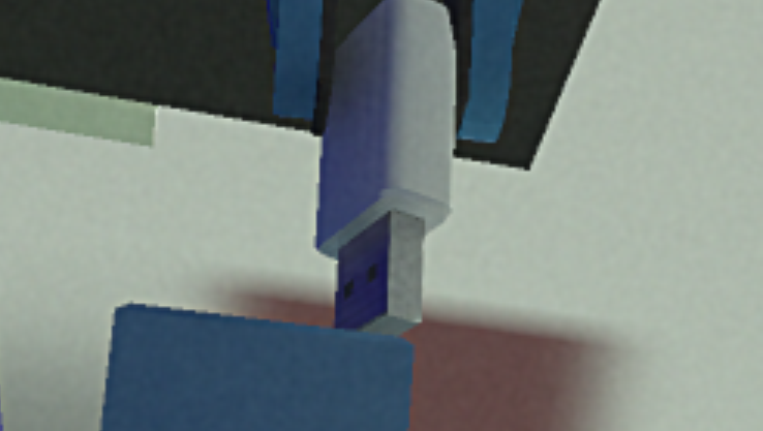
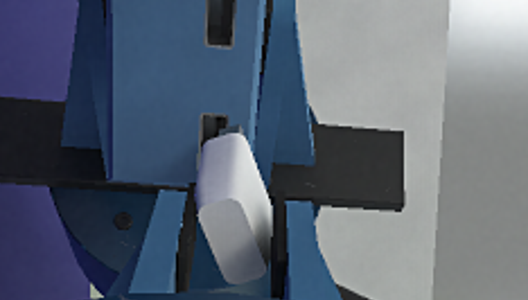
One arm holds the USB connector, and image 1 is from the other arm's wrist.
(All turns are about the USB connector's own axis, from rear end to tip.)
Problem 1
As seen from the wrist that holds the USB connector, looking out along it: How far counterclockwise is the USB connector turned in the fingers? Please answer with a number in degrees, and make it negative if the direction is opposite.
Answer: 23
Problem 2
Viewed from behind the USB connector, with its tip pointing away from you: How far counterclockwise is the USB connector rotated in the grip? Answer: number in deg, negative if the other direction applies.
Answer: 23
